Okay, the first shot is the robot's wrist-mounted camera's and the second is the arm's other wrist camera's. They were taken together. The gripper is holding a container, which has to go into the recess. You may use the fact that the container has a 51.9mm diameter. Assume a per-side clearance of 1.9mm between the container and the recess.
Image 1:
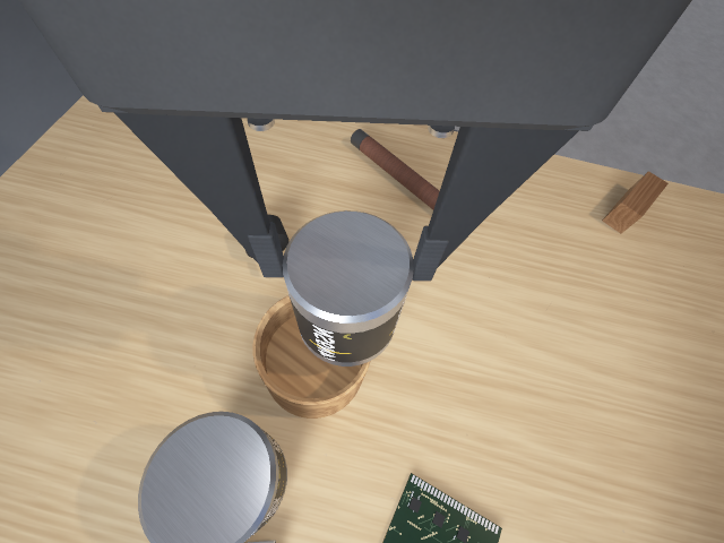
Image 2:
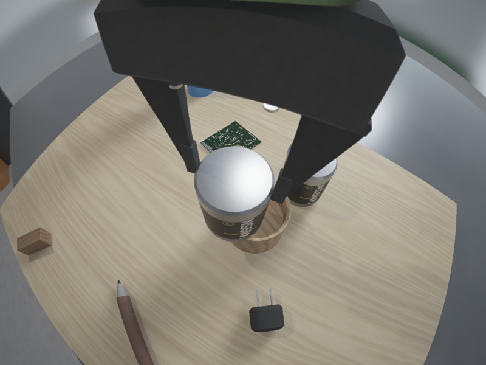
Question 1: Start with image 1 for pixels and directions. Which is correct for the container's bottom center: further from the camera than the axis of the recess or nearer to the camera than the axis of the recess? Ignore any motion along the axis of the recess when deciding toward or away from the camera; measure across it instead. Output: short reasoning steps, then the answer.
Image 1: bottom at [347, 319], recess at [314, 342]
Image 2: bottom at [233, 213], recess at [256, 207]
Let g be the gap along the axis, d the offset away from image 1's camera, and s the offset to the right in image 1
s ≈ 16.7 mm
In image 1 it looks 10.7 mm out along the axis: 0.32 g + 0.94 d - 0.13 s = 10.7
In image 2 it looks -7.4 mm out along the axis: 0.42 g - 0.88 d + 0.22 s = -7.4
Solving: g = 1.4 mm, d = 13.2 mm
=> further
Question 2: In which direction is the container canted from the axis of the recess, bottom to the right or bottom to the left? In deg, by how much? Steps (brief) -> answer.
Bottom at [347, 319]
50 mm back along its center line: [348, 274]
If it were straight, that would be at [354, 274]
The difference has a component of 6.5 px to the left
At about 2.37 px/mm, that's 6.5 / 2.37 = 2.7 mm
Its tail end leans asin(2.7 / 50) = 3° that way, so its bottom points to the right
=> 3° right
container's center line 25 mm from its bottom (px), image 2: [233, 201]
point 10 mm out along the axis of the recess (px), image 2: [257, 202]
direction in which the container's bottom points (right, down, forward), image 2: [-0.04, 0.50, 0.87]
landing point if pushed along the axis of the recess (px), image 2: [233, 214]
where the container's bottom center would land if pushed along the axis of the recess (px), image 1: [347, 320]
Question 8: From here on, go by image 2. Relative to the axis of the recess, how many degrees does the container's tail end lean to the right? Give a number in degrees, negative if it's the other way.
3
